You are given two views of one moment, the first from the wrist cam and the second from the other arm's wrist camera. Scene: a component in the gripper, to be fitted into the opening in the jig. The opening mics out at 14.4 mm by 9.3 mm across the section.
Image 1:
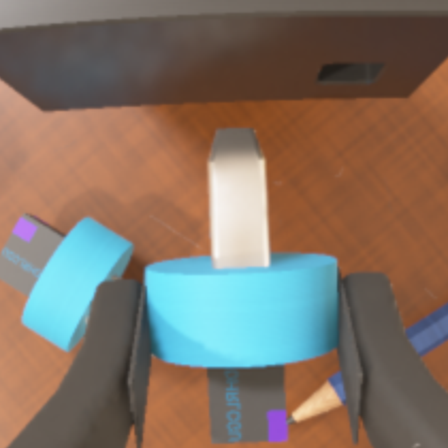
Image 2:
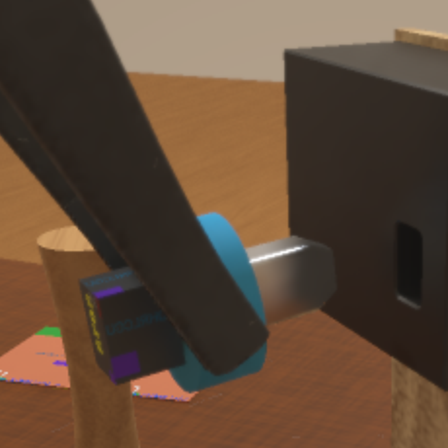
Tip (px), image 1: (235, 129)
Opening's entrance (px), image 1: (350, 74)
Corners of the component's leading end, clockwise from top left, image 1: (216, 128), (253, 127), (252, 130), (217, 131)
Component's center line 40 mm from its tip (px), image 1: (246, 381)
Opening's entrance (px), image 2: (407, 264)
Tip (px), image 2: (328, 267)
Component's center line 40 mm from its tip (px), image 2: (136, 321)
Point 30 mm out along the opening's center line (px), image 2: (260, 290)
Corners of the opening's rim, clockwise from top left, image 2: (395, 221), (421, 233), (420, 308), (394, 294)
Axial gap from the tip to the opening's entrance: 7.4 mm
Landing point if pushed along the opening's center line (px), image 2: (361, 261)
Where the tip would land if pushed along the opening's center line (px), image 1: (233, 82)
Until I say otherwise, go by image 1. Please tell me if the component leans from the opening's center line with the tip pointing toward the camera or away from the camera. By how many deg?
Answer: Toward, 6 degrees
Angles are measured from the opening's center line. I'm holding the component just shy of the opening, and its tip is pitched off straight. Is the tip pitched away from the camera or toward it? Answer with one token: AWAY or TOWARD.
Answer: TOWARD
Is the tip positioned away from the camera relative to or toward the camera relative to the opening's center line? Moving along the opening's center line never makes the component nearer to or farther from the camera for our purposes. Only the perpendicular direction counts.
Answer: Away
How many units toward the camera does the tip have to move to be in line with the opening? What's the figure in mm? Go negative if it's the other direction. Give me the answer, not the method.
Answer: 3.0
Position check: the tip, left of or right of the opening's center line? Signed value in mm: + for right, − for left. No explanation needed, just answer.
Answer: -18.1
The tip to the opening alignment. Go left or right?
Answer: Right
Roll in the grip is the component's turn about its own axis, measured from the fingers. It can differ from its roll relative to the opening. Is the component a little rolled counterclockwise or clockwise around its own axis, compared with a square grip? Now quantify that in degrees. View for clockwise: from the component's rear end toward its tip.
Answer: 0 degrees
